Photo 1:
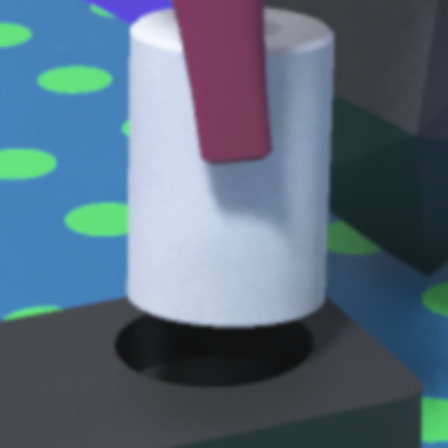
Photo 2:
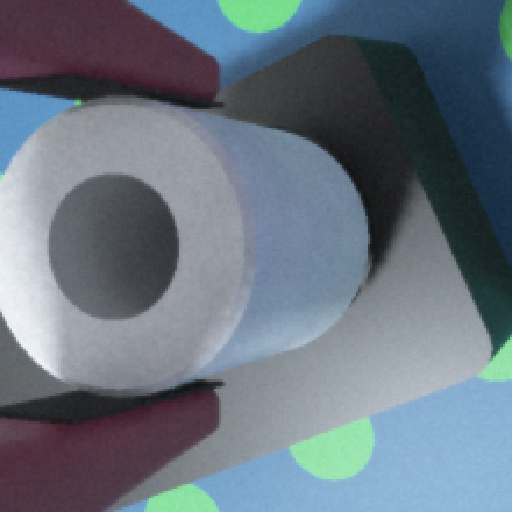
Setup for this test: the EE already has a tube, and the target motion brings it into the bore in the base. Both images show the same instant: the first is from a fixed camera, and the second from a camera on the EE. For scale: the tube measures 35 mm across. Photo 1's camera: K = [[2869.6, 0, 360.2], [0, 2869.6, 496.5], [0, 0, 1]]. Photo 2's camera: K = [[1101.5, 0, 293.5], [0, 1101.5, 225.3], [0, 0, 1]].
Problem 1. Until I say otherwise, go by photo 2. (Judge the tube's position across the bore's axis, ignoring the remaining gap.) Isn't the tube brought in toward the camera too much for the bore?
Yes

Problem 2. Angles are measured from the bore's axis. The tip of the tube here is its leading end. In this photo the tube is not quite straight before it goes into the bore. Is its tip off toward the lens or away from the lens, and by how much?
Away from the lens, 4.1°

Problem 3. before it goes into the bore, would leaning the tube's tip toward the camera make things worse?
no

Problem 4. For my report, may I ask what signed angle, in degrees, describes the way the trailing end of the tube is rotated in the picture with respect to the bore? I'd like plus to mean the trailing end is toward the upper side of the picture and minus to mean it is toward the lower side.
+5.9°

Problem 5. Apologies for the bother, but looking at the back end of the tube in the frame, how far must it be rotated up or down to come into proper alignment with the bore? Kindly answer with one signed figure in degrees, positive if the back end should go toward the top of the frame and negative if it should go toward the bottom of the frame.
-5.9°

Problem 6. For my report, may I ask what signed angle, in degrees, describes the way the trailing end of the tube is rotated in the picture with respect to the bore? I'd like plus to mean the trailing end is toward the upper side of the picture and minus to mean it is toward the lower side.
+5.9°
